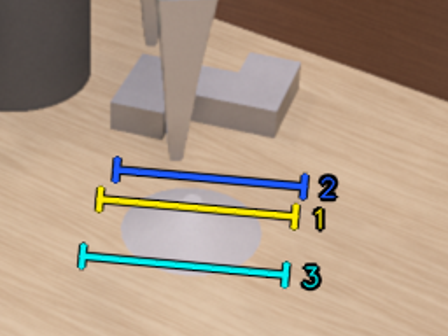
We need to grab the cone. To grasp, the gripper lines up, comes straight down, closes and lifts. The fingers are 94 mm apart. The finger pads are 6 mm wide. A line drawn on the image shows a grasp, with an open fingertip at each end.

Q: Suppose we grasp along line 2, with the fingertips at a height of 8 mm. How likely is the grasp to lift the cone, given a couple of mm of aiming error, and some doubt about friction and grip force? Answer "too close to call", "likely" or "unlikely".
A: unlikely
